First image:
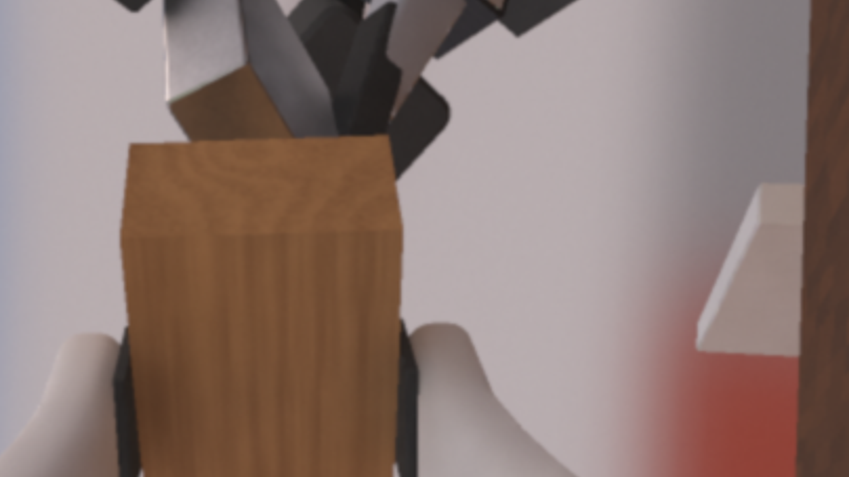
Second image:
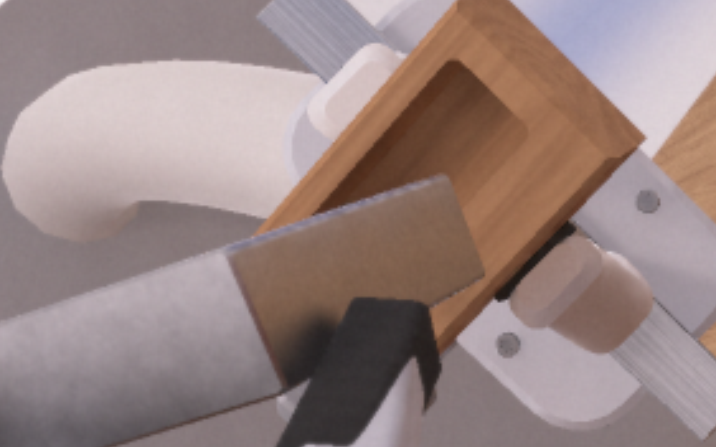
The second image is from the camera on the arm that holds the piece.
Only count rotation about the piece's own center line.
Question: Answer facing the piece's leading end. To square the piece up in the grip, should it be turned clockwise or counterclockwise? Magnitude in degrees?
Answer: Counterclockwise, 21.4°
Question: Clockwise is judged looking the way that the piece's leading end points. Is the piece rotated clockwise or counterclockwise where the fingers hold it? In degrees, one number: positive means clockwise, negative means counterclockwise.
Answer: -21.4
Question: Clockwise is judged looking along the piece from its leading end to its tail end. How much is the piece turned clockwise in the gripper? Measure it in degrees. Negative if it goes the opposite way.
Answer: 21.4
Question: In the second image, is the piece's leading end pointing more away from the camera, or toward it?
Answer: Away
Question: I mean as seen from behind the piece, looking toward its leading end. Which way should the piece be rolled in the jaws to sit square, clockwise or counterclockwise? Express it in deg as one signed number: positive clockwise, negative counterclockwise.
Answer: 21.4
